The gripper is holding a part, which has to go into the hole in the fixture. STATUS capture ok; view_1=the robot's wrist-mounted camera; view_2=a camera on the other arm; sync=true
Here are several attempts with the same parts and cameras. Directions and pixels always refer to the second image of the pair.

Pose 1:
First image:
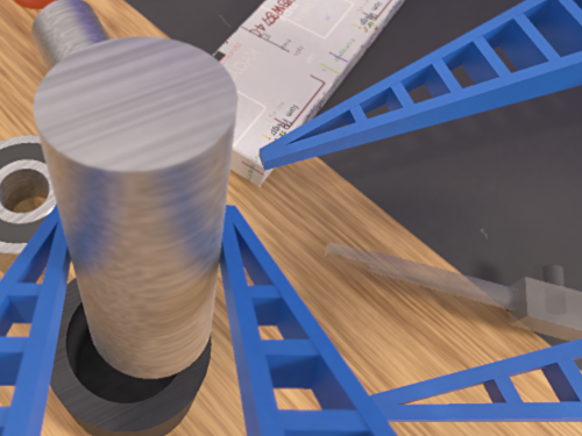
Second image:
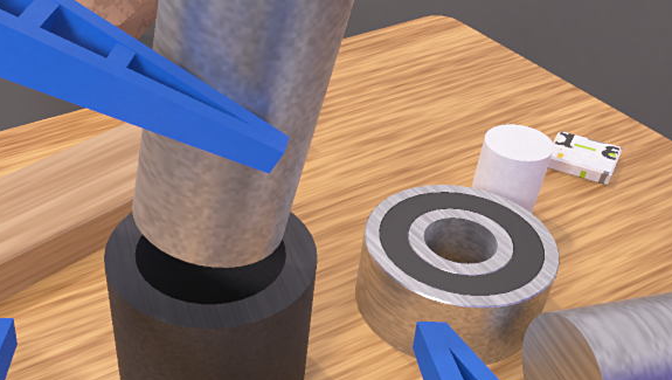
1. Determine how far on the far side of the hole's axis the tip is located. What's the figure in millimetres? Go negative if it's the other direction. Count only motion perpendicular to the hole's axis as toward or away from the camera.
-5.7
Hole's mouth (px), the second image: [210, 251]
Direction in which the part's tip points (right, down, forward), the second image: [-0.17, 0.72, 0.67]
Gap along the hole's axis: 13.1 mm

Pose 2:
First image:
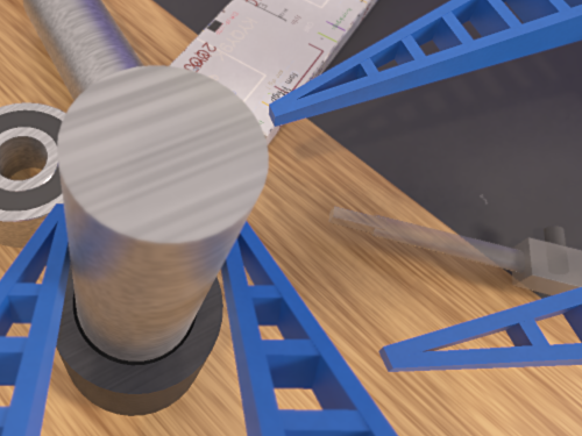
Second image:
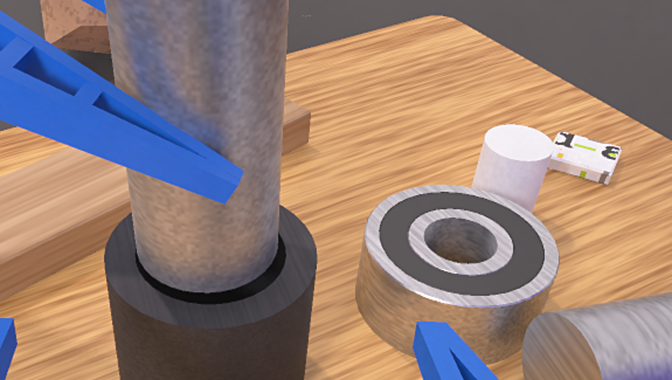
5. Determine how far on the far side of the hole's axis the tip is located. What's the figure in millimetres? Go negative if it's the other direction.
0.1
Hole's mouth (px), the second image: [210, 251]
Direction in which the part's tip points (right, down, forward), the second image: [0.03, 0.71, 0.71]
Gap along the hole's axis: 2.3 mm

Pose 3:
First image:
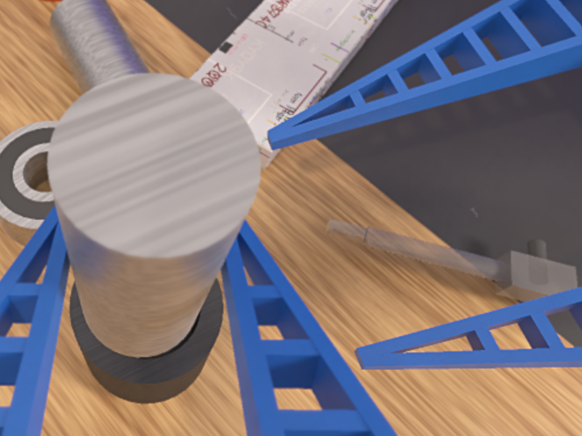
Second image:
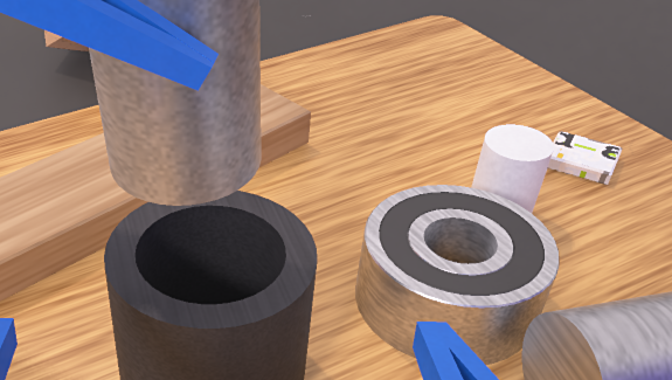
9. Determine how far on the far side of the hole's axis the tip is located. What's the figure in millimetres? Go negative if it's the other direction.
2.6
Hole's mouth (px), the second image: [210, 251]
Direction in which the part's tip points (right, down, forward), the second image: [0.05, 0.71, 0.70]
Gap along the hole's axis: 19.5 mm

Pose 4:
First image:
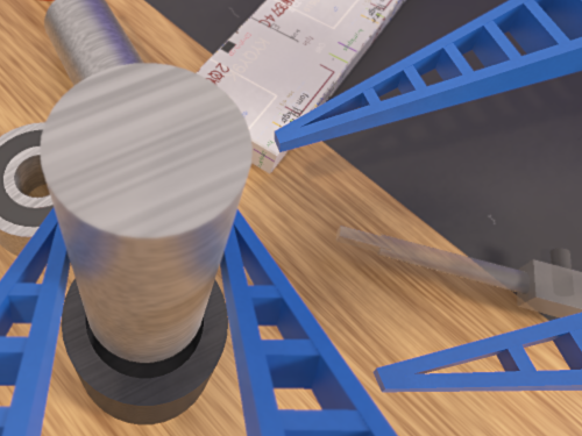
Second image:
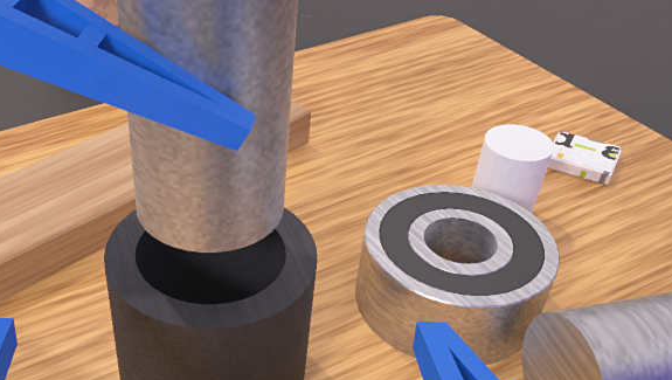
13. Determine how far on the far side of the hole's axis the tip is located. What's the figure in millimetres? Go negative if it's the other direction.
0.0
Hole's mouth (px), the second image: [210, 251]
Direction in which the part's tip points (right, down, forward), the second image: [0.01, 0.73, 0.68]
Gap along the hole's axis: 11.2 mm
